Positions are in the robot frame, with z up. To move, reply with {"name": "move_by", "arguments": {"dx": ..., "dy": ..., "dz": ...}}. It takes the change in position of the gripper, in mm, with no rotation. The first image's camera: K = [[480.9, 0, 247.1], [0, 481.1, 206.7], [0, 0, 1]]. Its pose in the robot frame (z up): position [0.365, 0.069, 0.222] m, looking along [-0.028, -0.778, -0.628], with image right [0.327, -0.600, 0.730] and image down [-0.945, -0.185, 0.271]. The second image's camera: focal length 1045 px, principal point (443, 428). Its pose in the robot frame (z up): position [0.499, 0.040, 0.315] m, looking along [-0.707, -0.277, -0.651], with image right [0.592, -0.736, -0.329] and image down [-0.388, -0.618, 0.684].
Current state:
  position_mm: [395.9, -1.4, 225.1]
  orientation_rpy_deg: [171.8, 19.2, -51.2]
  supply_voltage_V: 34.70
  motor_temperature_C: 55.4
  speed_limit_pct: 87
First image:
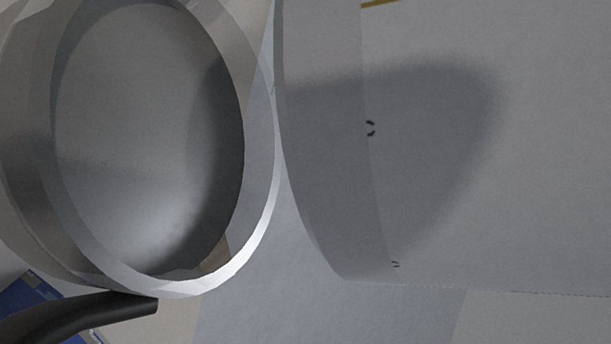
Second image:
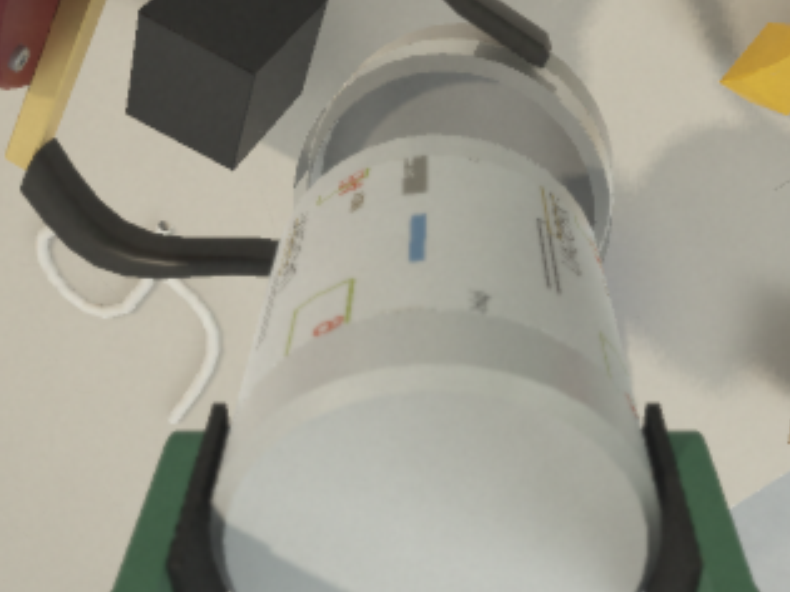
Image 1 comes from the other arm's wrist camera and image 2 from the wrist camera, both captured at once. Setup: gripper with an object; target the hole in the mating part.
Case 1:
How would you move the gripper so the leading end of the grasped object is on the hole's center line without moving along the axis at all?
{"name": "move_by", "arguments": {"dx": -2.2, "dy": 1.5, "dz": 0.6}}
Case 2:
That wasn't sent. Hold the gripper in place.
{"name": "move_by", "arguments": {"dx": 0.0, "dy": 0.0, "dz": 0.0}}
